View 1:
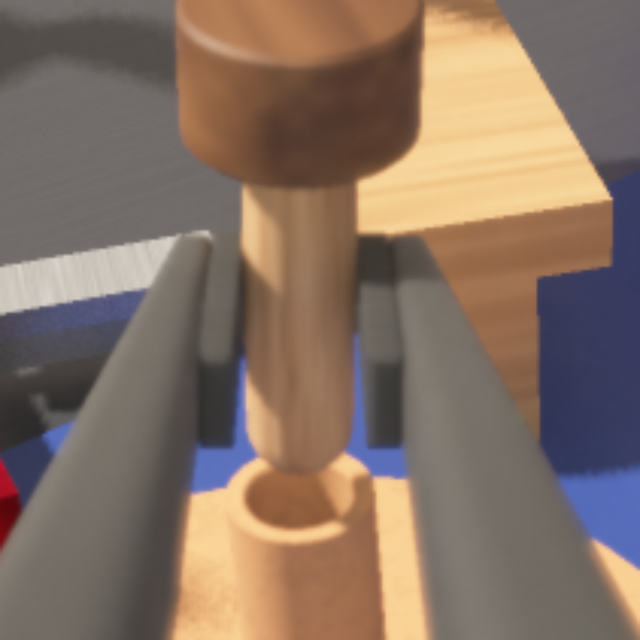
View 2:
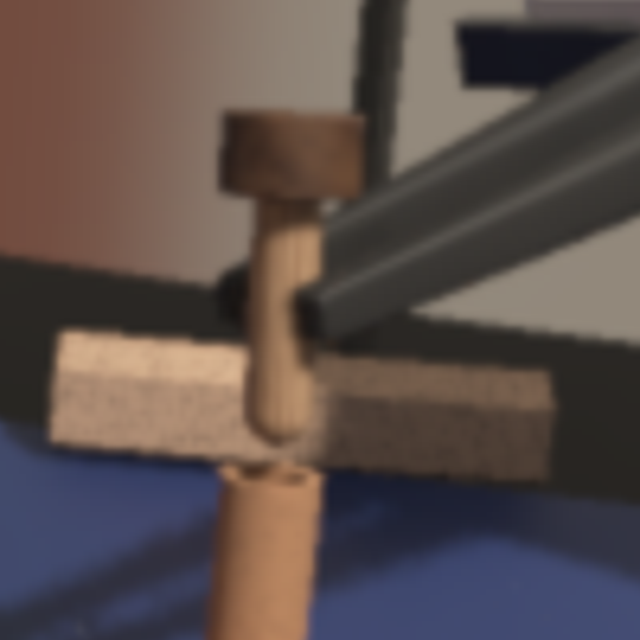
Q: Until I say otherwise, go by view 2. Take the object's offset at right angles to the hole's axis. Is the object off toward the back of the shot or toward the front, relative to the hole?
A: Toward the back

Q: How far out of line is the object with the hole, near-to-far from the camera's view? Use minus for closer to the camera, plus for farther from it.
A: +0.7 mm

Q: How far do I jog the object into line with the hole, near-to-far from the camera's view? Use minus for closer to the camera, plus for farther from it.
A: -0.7 mm

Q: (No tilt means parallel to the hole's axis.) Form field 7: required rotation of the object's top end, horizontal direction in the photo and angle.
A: Right, 2.6°

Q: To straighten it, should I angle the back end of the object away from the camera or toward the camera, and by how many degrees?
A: Toward the camera, 3.9 degrees

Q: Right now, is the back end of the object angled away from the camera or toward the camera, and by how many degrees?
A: Away from the camera, 3.9 degrees

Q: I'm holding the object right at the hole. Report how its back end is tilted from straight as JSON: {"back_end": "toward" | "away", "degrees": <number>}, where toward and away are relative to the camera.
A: {"back_end": "away", "degrees": 3.9}
